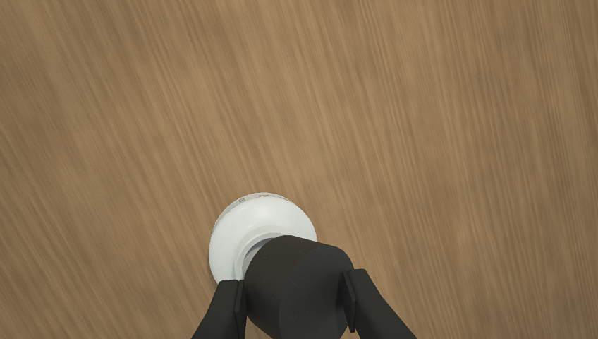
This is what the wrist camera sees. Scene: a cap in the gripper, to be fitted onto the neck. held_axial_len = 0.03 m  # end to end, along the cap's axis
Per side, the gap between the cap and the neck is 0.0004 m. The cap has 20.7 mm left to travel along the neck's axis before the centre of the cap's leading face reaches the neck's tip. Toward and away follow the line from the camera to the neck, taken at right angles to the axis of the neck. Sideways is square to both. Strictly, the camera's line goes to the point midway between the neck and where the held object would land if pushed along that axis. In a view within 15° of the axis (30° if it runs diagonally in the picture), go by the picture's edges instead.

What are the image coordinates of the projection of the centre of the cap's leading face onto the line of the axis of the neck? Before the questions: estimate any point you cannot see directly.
(278, 282)
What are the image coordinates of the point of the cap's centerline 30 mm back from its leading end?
(322, 300)
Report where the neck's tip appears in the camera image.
(271, 266)
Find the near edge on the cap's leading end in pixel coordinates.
(267, 241)
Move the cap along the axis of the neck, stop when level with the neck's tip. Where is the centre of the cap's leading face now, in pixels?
(275, 265)
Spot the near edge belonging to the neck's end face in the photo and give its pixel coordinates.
(259, 236)
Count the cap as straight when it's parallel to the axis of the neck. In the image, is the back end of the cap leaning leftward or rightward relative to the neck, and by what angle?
Rightward, 25°
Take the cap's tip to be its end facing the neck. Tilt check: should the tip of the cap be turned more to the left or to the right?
right
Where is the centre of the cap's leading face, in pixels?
(282, 281)
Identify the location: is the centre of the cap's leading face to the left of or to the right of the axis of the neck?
Right
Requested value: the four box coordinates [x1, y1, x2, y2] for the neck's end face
[236, 232, 304, 299]
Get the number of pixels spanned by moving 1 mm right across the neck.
1.7
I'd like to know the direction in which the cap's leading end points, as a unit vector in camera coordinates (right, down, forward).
[-0.64, 0.02, 0.77]
